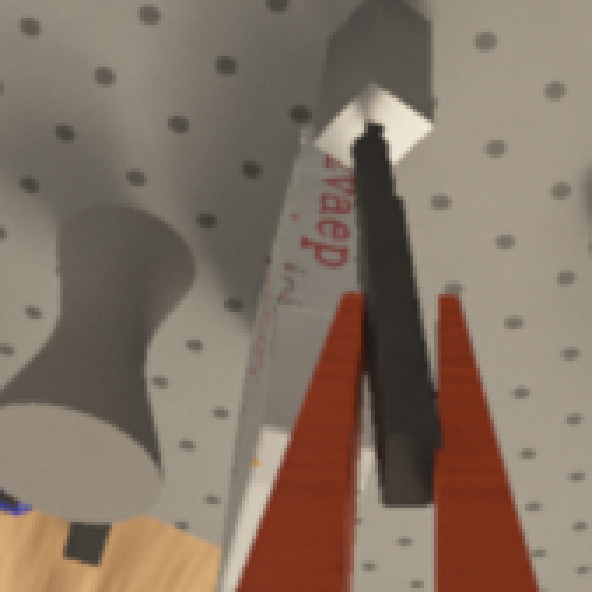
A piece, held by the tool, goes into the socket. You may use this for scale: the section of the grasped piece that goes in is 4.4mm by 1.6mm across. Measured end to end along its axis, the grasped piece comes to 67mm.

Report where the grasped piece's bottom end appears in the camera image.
(368, 132)
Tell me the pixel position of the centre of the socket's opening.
(372, 134)
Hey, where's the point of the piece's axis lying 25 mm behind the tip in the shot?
(379, 229)
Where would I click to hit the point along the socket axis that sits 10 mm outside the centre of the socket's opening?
(369, 174)
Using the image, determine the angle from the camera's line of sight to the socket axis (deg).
36
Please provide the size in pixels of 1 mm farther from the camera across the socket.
5.4
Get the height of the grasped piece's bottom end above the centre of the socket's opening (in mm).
3
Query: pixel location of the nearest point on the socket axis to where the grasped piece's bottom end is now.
(371, 144)
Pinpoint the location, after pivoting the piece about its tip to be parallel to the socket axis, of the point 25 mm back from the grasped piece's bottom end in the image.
(360, 244)
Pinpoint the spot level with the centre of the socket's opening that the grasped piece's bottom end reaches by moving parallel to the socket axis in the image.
(369, 122)
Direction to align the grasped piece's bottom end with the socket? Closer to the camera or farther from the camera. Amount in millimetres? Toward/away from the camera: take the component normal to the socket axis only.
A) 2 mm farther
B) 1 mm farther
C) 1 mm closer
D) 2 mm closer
A
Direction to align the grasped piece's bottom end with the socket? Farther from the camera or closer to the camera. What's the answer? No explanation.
Farther
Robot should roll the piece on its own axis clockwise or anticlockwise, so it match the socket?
clockwise
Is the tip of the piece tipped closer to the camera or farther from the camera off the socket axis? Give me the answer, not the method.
Farther
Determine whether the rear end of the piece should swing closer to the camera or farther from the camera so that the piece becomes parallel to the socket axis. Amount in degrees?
6° farther
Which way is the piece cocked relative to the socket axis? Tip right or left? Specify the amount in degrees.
5° left
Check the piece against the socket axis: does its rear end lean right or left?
Right
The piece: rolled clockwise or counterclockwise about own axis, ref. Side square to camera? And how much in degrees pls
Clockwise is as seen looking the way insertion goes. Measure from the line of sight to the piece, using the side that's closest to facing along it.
Can't tell exactly from this view: somewhere between 33° clockwise and 2° counterclockwise. A closer look or another angle would help.
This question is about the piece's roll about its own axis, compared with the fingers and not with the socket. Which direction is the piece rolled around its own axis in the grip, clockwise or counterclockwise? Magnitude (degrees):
Hard to tell from this view: somewhere between 33° clockwise and 2° counterclockwise. I'd look again from closer, or from another side.
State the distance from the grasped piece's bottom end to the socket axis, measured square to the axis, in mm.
2
